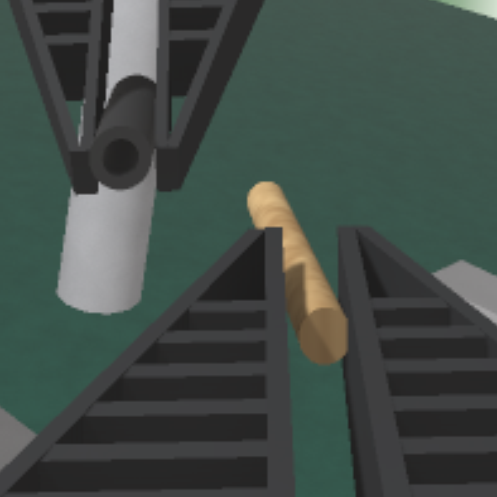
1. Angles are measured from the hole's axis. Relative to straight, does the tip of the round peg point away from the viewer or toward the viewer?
away

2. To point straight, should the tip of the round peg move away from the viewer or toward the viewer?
toward

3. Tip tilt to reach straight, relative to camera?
5° toward the camera.

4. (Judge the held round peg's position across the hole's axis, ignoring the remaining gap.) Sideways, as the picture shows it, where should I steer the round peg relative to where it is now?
Further left

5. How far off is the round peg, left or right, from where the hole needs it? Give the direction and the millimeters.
19.1 mm right

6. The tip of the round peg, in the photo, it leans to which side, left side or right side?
left
